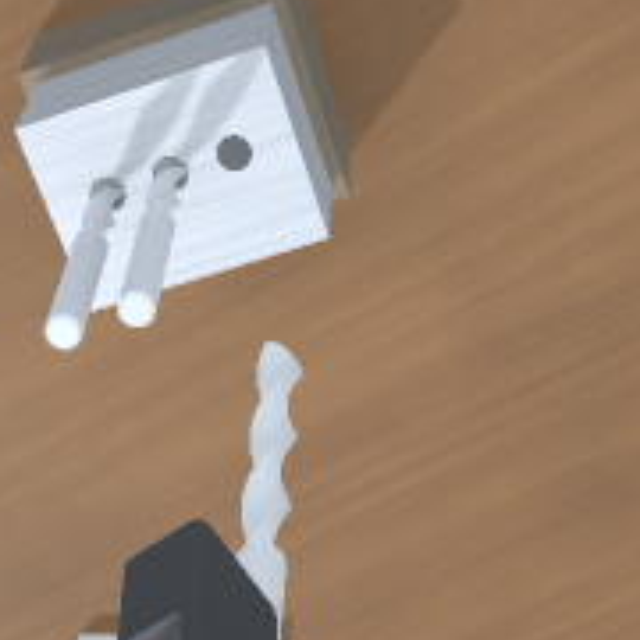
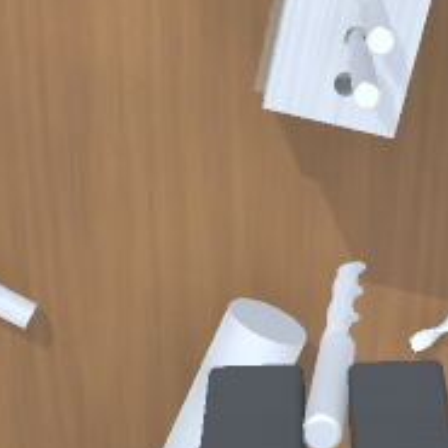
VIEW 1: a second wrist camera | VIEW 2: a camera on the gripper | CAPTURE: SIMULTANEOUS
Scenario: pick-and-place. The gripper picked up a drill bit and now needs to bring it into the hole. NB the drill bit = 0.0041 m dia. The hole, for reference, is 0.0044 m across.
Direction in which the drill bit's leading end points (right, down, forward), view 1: [0.07, -0.67, 0.74]
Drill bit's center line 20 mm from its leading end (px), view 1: (268, 486)
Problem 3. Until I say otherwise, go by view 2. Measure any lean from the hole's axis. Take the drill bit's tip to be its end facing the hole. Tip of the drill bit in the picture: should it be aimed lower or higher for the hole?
higher
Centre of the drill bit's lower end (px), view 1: (281, 357)
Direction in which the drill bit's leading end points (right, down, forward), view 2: [0.08, -0.41, 0.91]
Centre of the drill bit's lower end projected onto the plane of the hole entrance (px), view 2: (340, 134)
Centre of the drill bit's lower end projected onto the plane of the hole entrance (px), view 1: (303, 119)
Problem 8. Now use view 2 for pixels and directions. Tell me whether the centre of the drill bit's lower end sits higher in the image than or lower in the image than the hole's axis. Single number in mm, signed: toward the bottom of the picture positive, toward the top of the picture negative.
9.3
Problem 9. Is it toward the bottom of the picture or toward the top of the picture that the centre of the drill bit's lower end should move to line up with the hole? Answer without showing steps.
Up
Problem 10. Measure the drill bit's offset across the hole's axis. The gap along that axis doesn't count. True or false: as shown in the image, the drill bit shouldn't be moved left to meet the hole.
True
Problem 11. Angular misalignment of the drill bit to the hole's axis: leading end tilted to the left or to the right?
Right
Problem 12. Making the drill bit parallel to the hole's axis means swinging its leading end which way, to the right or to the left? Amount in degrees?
5° left
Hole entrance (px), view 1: (234, 153)
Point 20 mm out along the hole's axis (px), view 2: (349, 113)
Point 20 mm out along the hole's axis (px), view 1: (223, 214)
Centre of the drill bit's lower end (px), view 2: (351, 268)
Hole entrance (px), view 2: (345, 84)
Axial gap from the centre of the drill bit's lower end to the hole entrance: 65.9 mm
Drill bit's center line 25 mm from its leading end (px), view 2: (340, 331)
